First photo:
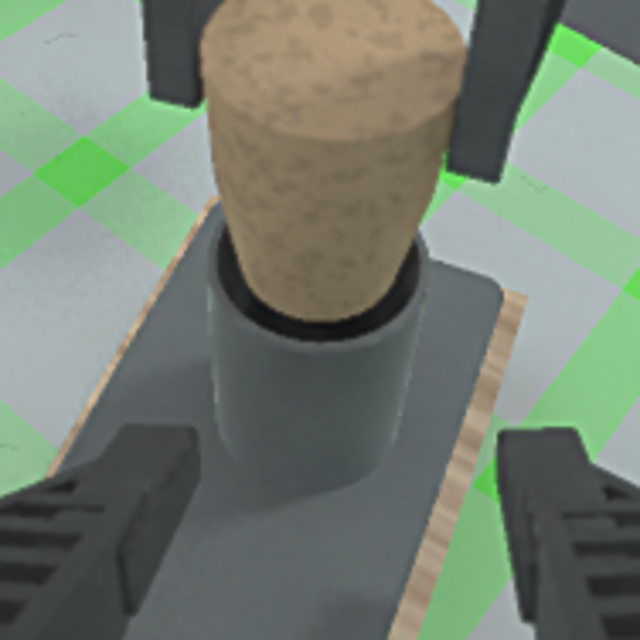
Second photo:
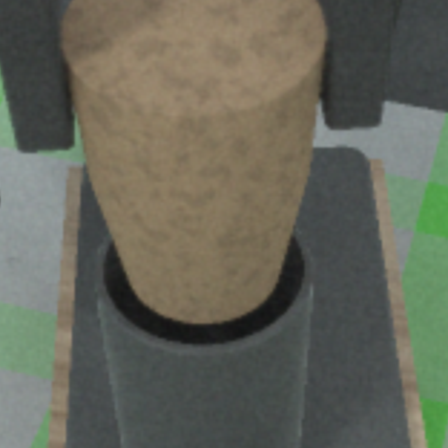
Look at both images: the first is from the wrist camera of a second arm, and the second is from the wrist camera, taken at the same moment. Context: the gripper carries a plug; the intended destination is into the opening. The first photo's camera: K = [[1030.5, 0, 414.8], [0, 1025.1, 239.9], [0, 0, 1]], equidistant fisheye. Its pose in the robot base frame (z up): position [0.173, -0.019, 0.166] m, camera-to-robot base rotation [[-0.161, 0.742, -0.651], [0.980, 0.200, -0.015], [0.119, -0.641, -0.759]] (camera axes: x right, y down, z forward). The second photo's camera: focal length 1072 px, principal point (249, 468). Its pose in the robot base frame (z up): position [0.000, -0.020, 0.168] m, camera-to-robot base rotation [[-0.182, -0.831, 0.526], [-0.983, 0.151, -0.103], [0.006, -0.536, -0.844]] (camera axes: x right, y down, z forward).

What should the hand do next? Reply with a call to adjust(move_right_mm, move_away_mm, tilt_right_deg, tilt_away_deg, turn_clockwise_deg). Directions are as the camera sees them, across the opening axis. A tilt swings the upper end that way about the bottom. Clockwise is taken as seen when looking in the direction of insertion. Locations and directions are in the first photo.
adjust(0.0, 0.0, 0, 0, 0)
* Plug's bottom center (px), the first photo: (318, 256)
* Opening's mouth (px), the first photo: (318, 257)
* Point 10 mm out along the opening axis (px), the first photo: (323, 204)
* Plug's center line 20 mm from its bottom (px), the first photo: (327, 142)
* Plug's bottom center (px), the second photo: (203, 264)
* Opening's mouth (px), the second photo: (203, 266)
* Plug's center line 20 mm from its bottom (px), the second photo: (198, 137)
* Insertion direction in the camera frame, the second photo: [-0.01, 0.54, 0.84]
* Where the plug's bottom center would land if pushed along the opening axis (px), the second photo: (203, 265)
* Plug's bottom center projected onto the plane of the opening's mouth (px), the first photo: (318, 257)
